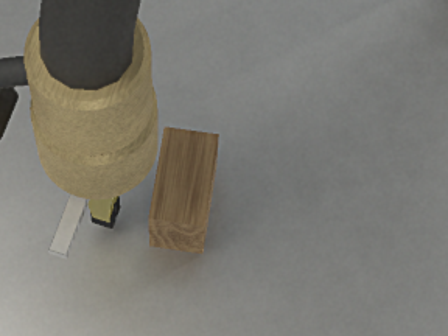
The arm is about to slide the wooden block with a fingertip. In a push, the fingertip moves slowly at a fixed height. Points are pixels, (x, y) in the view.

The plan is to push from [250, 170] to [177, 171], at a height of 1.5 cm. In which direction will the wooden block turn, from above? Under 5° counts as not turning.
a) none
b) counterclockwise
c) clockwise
b
